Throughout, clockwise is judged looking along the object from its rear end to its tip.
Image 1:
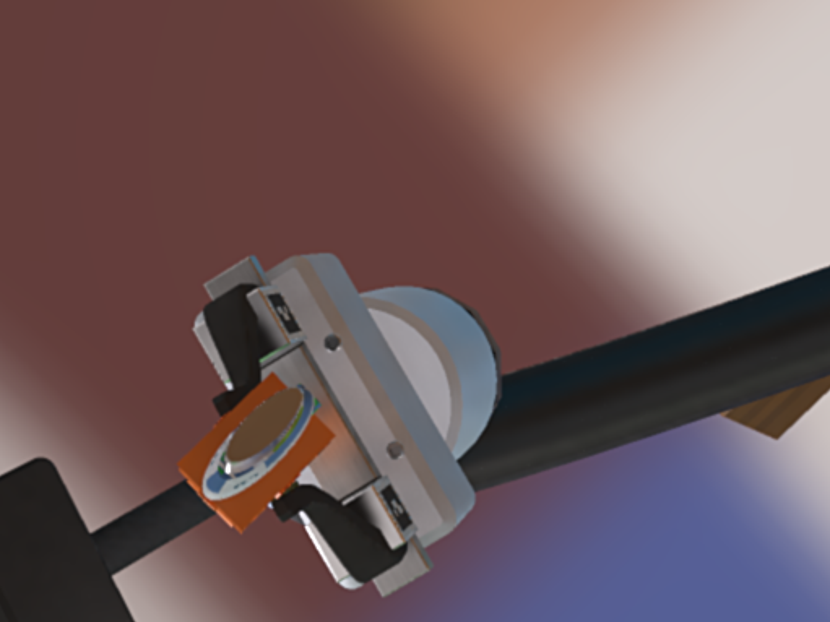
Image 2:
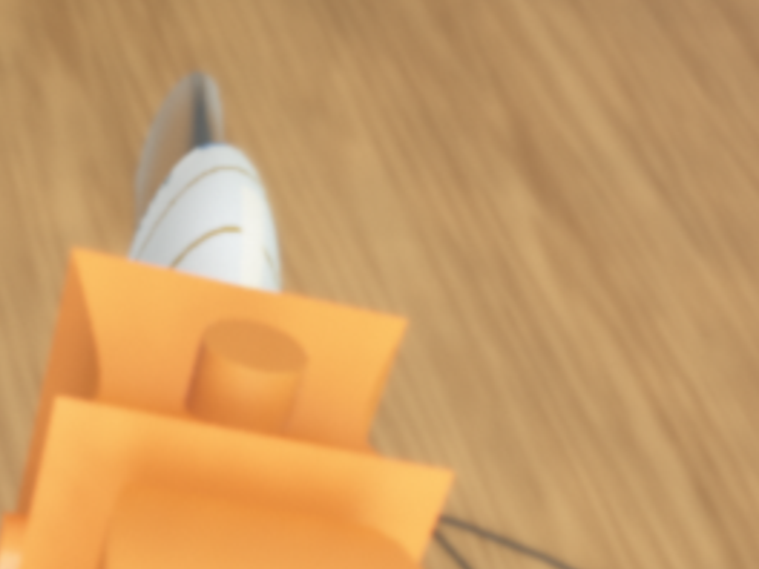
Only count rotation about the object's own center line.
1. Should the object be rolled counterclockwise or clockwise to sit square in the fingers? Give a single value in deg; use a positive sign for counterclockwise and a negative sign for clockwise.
14
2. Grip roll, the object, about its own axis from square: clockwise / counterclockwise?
Clockwise
